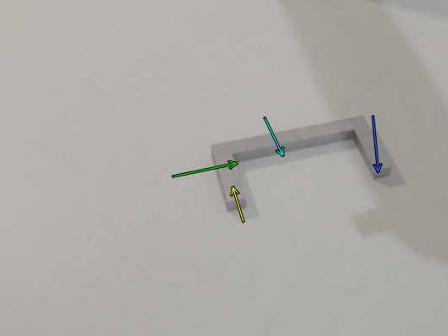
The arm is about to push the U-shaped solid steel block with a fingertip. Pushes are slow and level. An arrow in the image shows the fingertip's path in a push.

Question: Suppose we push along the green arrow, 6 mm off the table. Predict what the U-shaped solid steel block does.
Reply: It slides along with almost no turn.
